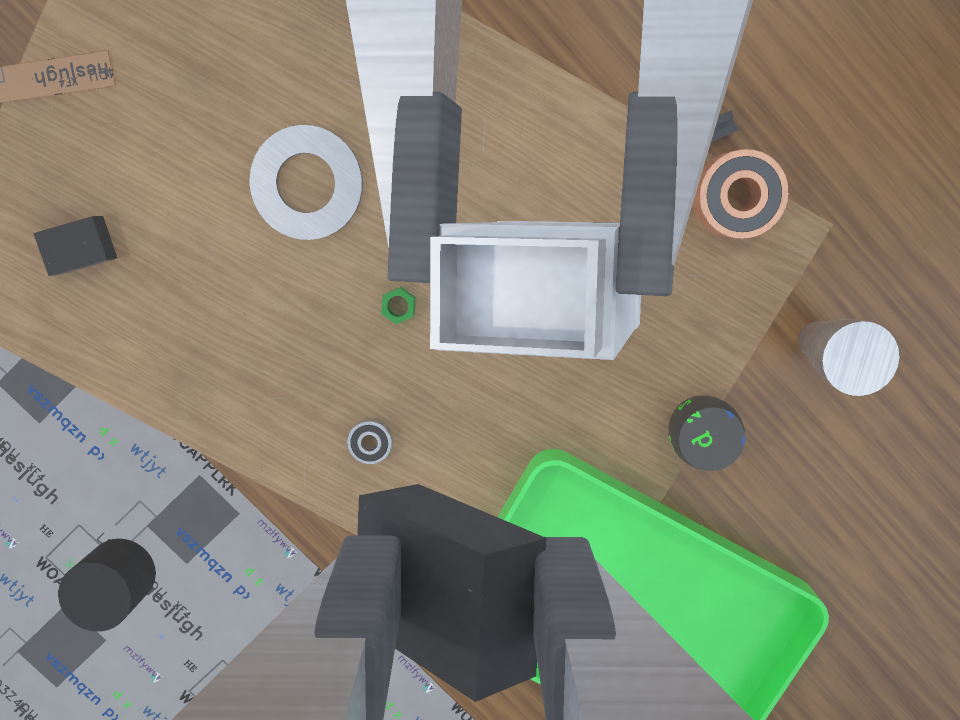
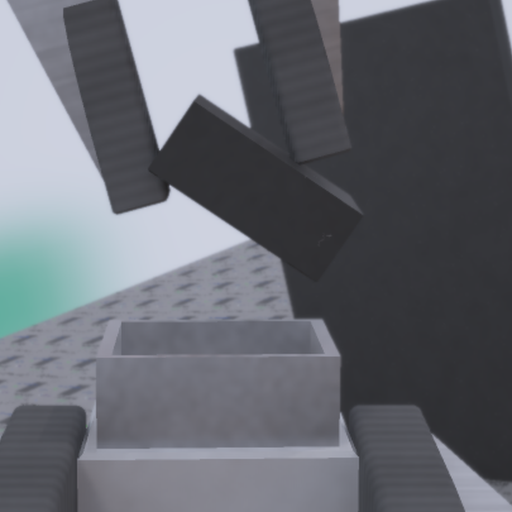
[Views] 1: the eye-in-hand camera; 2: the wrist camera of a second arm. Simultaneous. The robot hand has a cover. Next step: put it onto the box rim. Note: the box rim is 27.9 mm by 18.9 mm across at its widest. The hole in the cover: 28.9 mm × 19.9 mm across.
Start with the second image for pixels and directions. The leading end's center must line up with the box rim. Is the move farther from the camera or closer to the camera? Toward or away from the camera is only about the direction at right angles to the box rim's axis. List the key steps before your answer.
The second image: leading end at (232,215), box rim at (217,336)
The first image: leading end at (474,573), box rim at (511,296)
Let g be the gap along the axis, d the offset away from the second image's camera, and s the offset to the right in the second image
s ≈ 2.1 mm
In the second image it looks 19.4 mm out along the axis: 0.97 g + 0.24 d = 19.4
In the first image it looks 39.8 mm across the axis (down is positive): 0.91 d - 0.42 s = 39.8
Solving: g = 8.9 mm, d = 44.7 mm
Answer: closer
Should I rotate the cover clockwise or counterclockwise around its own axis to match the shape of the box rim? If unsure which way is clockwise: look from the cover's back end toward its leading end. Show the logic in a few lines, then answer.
Across its leading end, its midline runs from (152,162) to (312,268)
Matched to the box rim, that would run from (152,162) to (311,268)
So it's rolled about 2° clockwise
Answer: counterclockwise
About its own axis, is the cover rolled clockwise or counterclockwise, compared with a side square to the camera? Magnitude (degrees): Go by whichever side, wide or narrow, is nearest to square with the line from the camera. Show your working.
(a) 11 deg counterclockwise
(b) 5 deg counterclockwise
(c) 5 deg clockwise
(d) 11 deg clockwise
Across its leading end, its midline runs from (152,162) to (312,268)
Square to the camera, that would run from (153,161) to (312,270)
So it's rolled about 5° counterclockwise
Answer: b
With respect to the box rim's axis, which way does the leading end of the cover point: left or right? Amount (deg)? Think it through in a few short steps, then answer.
Leading end at (232,215)
10 mm back along its center line: (267,164)
If it were straight, that would be at (233,154)
The difference has a component of 34.4 px right
At about 6.2 px/mm, that's 34.4 / 6.2 = 5.5 mm
Its back end leans asin(5.5 / 10) = 33° that way, so its leading end points left
Answer: left, 33 deg
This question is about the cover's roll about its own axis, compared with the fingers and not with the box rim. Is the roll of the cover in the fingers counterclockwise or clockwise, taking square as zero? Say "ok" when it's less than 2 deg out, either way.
clockwise
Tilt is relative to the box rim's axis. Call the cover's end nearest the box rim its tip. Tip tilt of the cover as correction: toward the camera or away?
As correction, the tip should be tilted 2° toward the camera.
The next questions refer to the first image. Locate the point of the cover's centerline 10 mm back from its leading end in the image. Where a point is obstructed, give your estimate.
(426,587)
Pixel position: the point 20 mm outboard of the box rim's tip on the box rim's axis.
(480,308)
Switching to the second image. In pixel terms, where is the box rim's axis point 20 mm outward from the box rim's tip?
(217,174)
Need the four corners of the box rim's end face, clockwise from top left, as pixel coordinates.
(109,319), (322,318), (340,356), (96,357)
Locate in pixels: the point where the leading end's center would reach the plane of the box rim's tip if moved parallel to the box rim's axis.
(232,269)
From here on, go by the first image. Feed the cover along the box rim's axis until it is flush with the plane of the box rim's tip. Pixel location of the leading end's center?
(487,553)
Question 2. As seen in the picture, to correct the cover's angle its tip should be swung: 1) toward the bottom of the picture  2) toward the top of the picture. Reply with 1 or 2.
2
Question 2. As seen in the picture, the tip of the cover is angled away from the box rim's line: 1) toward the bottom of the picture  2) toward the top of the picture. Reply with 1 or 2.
1
